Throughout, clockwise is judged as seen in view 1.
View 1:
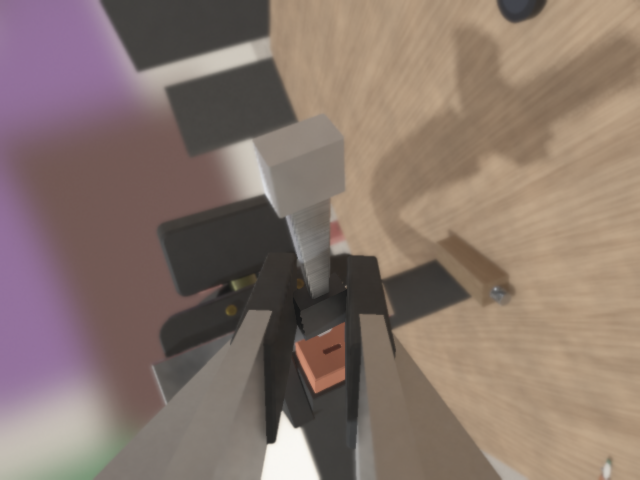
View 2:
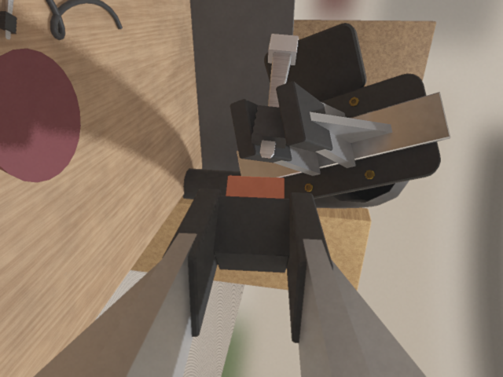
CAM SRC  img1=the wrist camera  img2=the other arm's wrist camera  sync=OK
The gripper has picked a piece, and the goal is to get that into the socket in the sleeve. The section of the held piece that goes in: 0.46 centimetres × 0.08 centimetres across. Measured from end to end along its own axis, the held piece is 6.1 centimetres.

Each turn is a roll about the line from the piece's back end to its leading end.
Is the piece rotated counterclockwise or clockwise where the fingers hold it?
counterclockwise
